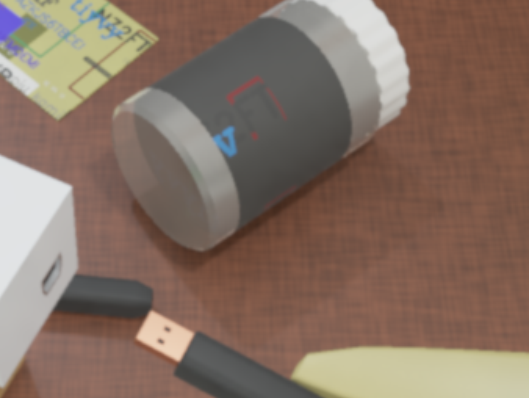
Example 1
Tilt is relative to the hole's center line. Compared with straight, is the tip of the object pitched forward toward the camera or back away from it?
The tip is pitched forward toward the camera.
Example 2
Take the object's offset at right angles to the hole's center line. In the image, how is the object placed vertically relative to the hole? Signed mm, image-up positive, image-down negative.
-3 mm
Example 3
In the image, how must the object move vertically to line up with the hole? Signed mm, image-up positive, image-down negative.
+3 mm
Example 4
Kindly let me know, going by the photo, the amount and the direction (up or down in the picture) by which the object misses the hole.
Down, 3 mm
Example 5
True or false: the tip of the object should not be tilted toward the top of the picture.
True
